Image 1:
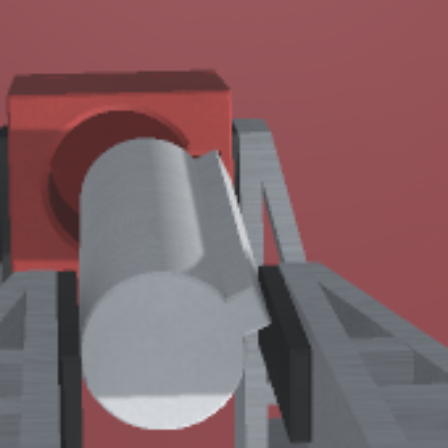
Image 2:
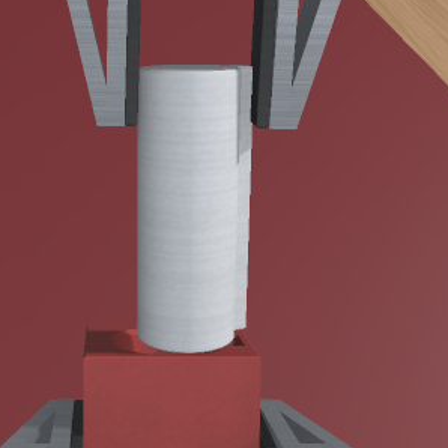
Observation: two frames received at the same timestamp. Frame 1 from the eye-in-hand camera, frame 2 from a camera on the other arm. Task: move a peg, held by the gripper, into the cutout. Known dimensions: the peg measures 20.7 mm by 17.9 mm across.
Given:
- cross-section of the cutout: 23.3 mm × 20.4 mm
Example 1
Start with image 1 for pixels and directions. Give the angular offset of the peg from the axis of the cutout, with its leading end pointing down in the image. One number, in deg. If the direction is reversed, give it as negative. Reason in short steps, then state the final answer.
Leading end at x=145, y=200
30 mm back along its center line: x=154, y=283
If it were straight, that would be at x=156, y=248
The difference has a component of 36.2 px down in the image
At about 8.43 px/mm, that's 36.2 / 8.43 = 4.3 mm
Its rear end leans asin(4.3 / 30) = 8° that way, so its leading end points up in the image
Answer: -8
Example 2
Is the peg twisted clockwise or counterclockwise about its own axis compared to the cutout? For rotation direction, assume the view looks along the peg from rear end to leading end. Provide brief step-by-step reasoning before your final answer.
Across its leading end, its midline runs from x=77, y=232 to x=213, y=167
Matched to the cutout, that would run from x=70, y=201 to x=220, y=198
So it's rolled about 25° counterclockwise
Answer: Counterclockwise
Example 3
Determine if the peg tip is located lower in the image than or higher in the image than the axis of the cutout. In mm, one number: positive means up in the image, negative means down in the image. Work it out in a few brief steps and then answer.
Leading end at x=145, y=200, cutout at x=121, y=184
Gap along the axis ≈ 1.3 mm
Pushed straight in, it lands at x=145, y=198
Its miss has a component of 13.8 px down in the image
Scale that way ≈ 7.21 px/mm
Offset = 13.8 / 7.21 = 1.9 mm
Answer: -1.9
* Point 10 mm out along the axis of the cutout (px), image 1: x=123, y=198
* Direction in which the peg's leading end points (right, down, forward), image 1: [0.01, -0.17, 0.99]
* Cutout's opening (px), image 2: x=167, y=340
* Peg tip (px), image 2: x=185, y=335
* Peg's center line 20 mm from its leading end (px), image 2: x=186, y=231
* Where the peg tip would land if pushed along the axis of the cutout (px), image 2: x=185, y=342
